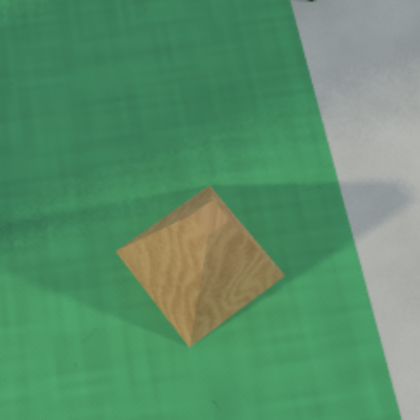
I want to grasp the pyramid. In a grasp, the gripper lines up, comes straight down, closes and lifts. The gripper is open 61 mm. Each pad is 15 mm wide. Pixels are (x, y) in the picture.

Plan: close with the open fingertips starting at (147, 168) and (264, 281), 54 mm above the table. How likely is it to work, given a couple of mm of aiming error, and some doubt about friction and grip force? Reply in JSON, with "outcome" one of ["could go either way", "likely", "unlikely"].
{"outcome": "could go either way"}
